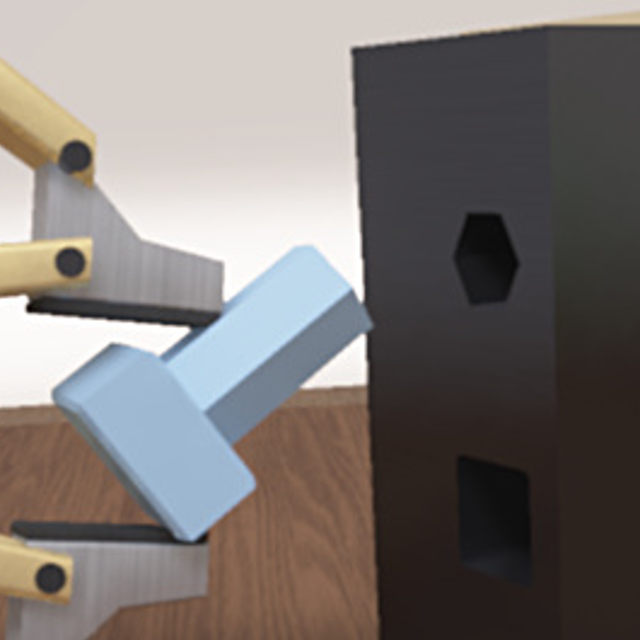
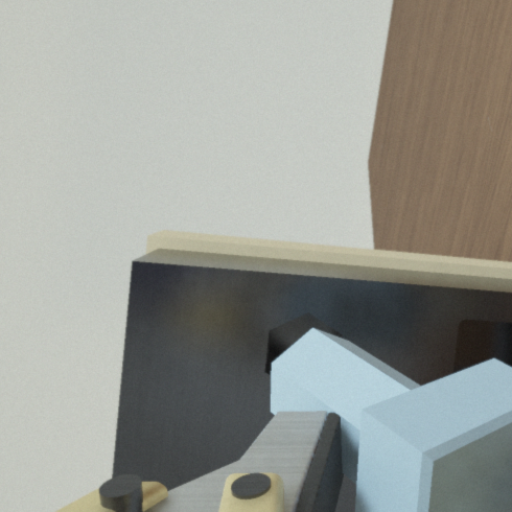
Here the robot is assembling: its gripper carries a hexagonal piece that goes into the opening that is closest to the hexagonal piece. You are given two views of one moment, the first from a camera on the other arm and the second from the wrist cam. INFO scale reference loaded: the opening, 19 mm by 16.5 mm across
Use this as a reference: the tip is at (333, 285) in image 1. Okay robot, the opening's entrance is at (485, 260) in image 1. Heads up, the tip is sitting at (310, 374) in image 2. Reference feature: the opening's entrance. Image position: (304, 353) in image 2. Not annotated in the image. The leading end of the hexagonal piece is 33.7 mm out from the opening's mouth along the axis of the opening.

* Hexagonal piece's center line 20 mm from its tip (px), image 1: (236, 365)
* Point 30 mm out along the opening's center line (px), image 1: (338, 276)
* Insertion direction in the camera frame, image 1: [0.82, -0.15, 0.56]
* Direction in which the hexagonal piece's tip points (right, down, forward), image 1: [0.73, -0.64, 0.24]
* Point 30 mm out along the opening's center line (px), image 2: (304, 393)
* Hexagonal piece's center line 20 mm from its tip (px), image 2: (379, 424)
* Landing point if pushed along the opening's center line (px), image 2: (309, 333)
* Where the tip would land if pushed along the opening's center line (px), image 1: (502, 265)

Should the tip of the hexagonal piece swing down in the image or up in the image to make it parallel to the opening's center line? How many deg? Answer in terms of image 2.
12° down

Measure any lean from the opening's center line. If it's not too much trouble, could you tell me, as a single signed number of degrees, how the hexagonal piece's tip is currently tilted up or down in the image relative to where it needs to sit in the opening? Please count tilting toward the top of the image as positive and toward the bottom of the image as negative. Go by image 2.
+12°

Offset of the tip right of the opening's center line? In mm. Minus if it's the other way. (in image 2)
1.2

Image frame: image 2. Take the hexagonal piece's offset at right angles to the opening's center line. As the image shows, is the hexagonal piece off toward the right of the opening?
Yes

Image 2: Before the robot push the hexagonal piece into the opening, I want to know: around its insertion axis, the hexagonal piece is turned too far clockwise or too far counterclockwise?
Too far counterclockwise

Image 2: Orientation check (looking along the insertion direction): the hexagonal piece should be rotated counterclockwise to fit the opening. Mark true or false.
False

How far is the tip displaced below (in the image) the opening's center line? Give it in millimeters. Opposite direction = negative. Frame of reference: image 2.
-4.5

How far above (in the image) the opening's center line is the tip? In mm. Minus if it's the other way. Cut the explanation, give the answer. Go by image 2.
4.5

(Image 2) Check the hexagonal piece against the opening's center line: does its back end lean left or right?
Right

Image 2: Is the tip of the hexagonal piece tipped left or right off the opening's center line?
Left

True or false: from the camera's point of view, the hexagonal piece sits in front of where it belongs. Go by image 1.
True

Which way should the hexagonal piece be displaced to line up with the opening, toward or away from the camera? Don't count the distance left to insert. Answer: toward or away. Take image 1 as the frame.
away
